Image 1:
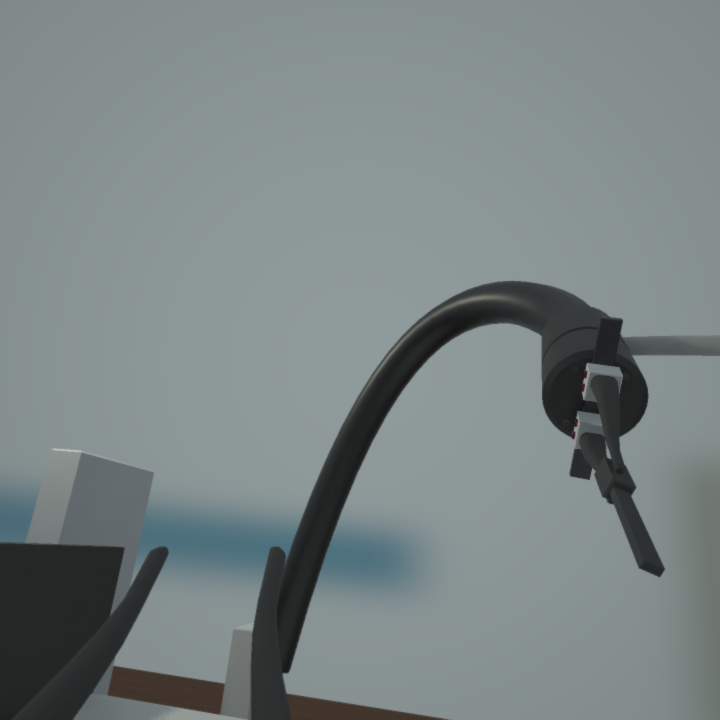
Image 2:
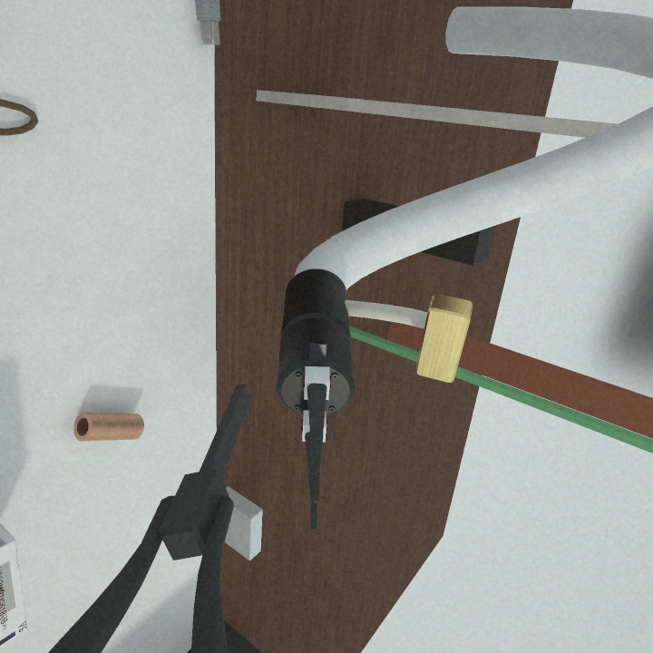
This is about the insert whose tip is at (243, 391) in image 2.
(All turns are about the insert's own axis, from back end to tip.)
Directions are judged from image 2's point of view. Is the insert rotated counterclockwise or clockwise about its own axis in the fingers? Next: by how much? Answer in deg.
16° counterclockwise
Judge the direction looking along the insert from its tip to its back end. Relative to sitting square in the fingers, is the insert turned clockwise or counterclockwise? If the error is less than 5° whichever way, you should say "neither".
clockwise
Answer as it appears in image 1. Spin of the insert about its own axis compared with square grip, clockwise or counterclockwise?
clockwise
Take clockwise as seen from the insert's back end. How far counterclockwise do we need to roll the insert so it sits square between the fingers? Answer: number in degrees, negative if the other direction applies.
-16
